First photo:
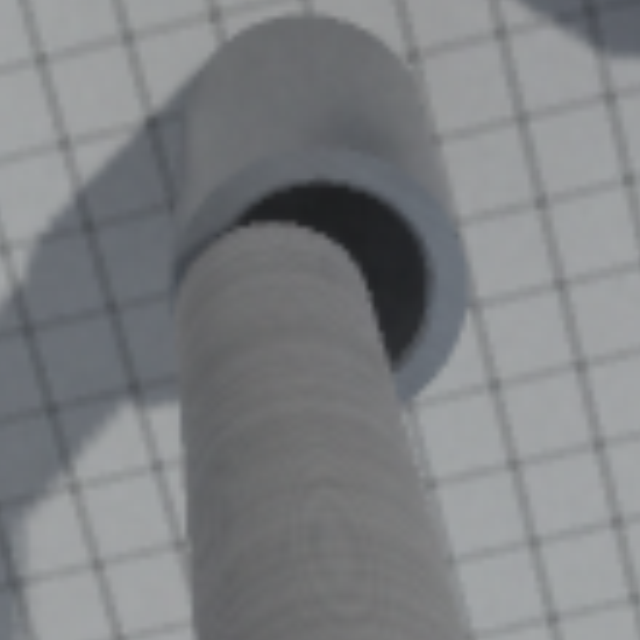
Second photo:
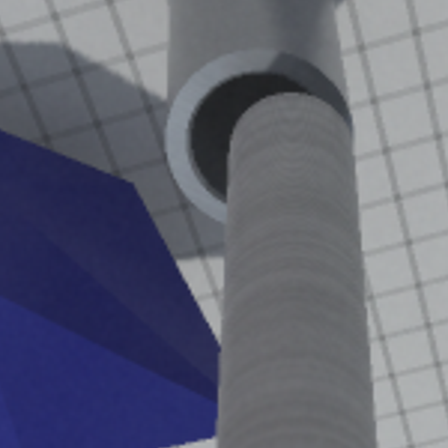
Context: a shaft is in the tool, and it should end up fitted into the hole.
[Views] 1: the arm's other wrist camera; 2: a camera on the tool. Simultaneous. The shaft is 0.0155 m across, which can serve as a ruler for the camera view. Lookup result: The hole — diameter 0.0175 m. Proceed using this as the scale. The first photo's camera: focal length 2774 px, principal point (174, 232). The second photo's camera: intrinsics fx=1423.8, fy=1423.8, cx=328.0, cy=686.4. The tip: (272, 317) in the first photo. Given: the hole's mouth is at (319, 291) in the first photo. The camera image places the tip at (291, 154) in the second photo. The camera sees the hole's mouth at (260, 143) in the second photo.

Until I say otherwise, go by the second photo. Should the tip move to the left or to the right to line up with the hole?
left
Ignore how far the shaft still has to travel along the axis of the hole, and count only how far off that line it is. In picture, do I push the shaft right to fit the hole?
No
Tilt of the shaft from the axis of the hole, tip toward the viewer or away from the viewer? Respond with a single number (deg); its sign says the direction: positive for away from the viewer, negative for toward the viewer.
0
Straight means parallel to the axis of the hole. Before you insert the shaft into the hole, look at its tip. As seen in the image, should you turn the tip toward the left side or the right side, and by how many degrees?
The left side, 2 degrees
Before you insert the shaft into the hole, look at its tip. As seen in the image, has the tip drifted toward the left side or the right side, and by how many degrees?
The right side, 2 degrees
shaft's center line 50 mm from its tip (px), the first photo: (316, 576)
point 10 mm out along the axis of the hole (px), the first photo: (323, 331)
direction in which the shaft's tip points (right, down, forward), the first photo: [-0.02, -0.29, 0.96]
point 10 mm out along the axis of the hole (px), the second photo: (262, 183)
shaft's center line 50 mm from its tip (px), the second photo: (295, 395)
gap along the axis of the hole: 4.4 mm
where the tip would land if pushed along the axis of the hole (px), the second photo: (290, 137)
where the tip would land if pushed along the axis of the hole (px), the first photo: (271, 299)
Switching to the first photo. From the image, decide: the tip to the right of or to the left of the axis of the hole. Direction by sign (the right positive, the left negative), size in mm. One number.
-3.8
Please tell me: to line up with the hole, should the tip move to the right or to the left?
right
